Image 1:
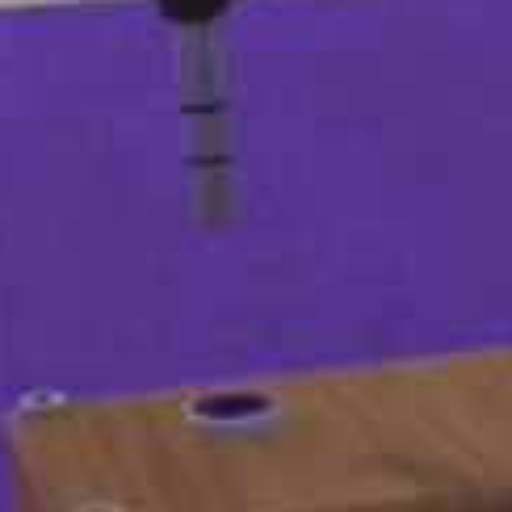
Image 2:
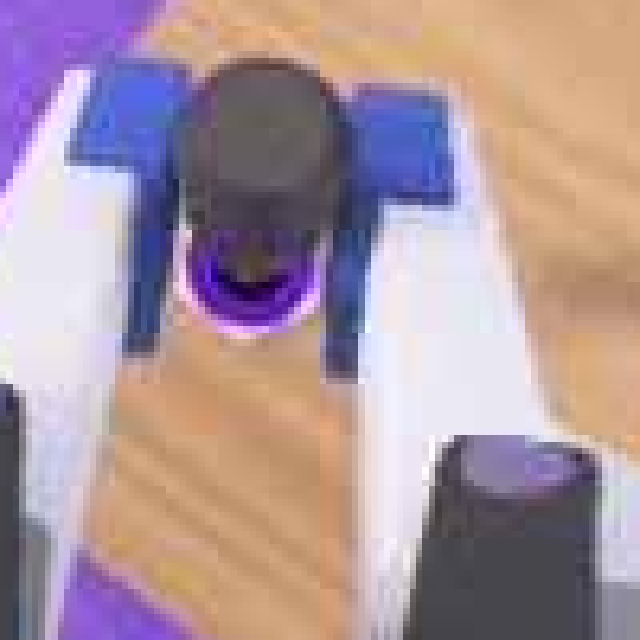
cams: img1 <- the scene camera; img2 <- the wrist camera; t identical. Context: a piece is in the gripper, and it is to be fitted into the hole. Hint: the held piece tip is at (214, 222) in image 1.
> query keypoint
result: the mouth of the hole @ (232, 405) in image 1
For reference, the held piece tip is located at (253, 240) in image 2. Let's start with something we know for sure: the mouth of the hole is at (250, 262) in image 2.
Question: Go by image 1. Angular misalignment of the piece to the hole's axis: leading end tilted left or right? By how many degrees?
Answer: 0°
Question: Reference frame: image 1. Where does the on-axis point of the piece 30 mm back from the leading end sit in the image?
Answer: (193, 12)
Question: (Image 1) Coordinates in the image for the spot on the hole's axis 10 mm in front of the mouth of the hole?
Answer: (225, 337)
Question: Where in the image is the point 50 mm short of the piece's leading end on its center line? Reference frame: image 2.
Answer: (261, 171)
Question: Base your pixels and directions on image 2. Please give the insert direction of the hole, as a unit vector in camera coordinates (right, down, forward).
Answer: [-0.04, 0.18, 0.98]
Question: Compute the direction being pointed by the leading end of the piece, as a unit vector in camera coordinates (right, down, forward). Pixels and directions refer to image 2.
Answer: [-0.04, 0.18, 0.98]
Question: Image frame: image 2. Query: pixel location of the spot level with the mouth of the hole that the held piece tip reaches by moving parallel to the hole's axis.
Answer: (250, 263)
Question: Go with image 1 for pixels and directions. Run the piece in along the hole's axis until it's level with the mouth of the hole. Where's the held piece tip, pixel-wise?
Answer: (232, 406)
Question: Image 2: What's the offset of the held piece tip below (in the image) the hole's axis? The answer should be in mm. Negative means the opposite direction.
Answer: 0
